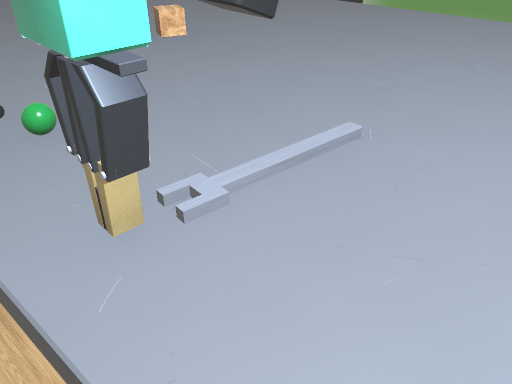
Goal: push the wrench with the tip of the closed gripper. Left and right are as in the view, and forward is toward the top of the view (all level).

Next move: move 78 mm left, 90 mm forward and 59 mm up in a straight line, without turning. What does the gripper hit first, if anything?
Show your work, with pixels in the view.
Path of the gripper's tip: [121, 222] to [34, 89]
Height above the table: 5 mm to 64 mm
Nothing is in the way.
Answer: Nothing
